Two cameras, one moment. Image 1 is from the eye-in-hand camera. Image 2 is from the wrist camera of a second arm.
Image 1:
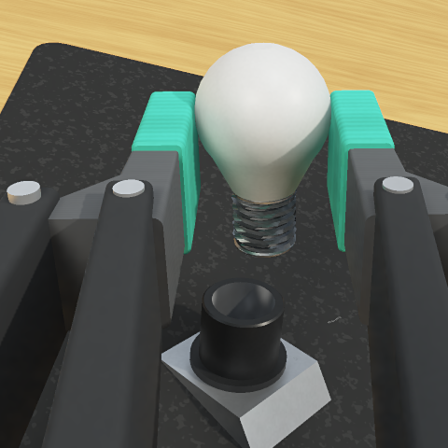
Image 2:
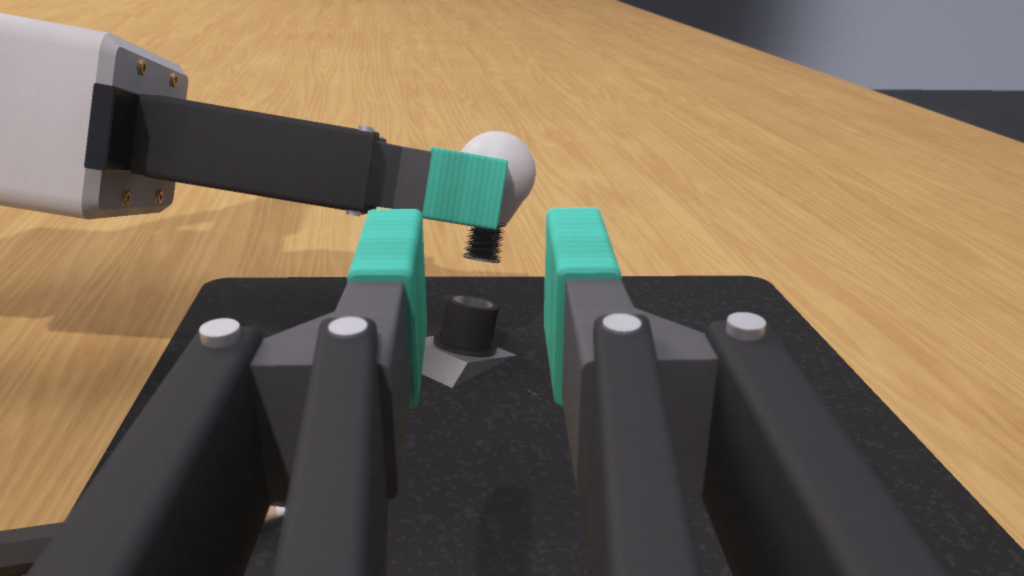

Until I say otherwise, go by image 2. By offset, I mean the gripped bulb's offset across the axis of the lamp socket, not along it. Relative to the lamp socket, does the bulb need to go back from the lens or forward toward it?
Back from the lens, 3 mm.

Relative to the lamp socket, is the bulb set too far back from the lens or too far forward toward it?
Too far forward toward the lens, 3 mm.

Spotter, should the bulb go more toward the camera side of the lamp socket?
No

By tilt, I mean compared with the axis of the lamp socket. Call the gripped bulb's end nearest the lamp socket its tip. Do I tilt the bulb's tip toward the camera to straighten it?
No.
